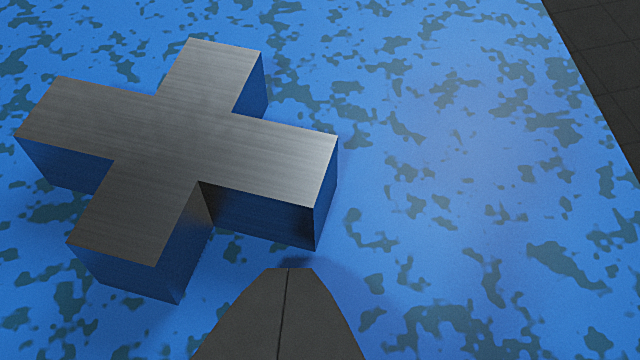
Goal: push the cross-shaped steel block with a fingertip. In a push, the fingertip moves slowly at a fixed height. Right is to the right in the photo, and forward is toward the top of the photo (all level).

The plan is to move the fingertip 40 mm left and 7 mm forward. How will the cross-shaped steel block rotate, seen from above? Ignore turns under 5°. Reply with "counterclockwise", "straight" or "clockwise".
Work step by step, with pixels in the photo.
The push goes from (289, 277) to (143, 253).
In the photo, it goes mostly left.
The center of mass is at (184, 161). Projected to the push's height, it's at (185, 165).
The push's line passes below the center of mass.
Pushing left, below the center of mass, turns it clockwise.
Answer: clockwise

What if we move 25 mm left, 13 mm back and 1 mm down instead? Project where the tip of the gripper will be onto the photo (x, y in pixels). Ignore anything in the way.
(188, 328)

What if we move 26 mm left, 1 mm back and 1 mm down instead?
(192, 283)
